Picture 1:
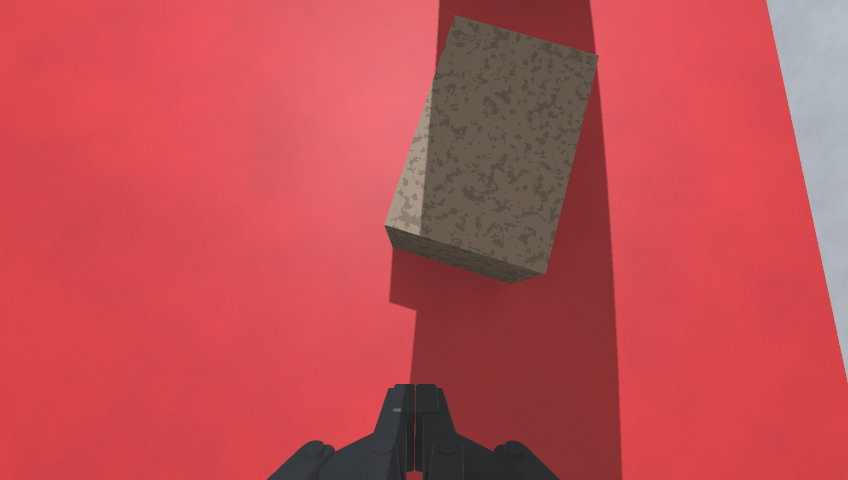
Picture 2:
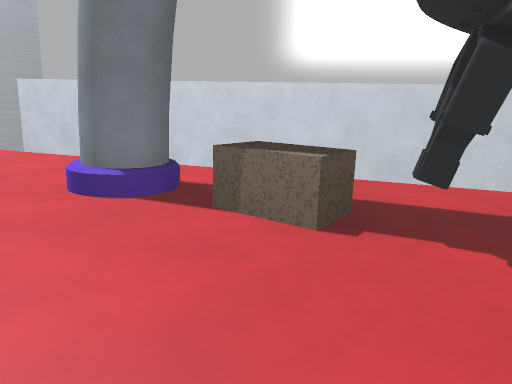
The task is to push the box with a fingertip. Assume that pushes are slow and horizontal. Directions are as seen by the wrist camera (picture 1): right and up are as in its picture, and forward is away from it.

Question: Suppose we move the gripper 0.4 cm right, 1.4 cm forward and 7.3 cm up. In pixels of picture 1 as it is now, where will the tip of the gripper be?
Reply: (427, 183)

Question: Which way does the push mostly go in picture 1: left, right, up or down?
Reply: up

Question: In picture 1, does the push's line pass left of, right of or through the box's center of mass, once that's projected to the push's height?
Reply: Left of it

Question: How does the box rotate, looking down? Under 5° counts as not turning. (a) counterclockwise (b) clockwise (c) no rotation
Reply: b

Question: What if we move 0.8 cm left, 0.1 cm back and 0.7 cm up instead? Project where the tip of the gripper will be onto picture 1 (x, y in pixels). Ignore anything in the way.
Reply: (387, 389)

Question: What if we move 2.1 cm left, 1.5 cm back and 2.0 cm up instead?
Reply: (336, 362)
